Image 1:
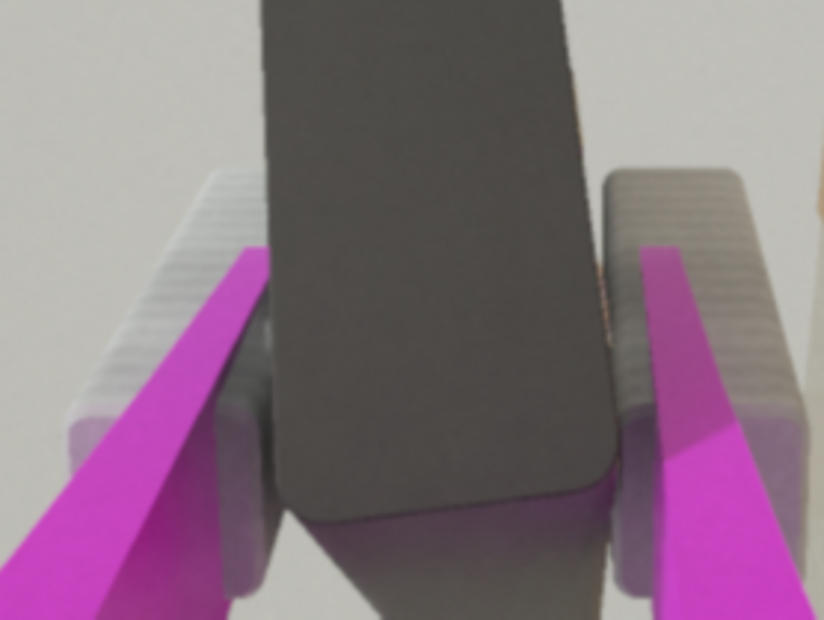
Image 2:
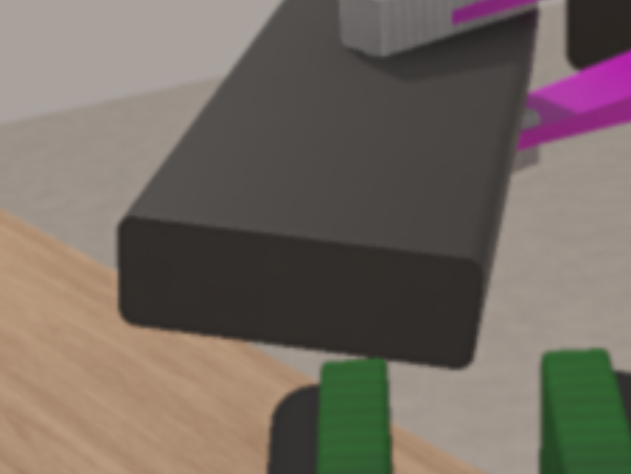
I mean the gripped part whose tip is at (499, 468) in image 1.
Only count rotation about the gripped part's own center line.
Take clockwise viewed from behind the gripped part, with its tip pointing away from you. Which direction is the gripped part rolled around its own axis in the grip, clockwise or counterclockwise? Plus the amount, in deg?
counterclockwise, 7°
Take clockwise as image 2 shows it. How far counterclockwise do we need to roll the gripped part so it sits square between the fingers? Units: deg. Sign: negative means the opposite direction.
+7
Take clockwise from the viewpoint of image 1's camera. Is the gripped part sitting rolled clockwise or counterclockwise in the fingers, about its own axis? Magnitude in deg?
counterclockwise, 7°
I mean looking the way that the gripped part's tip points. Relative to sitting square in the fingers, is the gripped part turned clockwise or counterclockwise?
counterclockwise
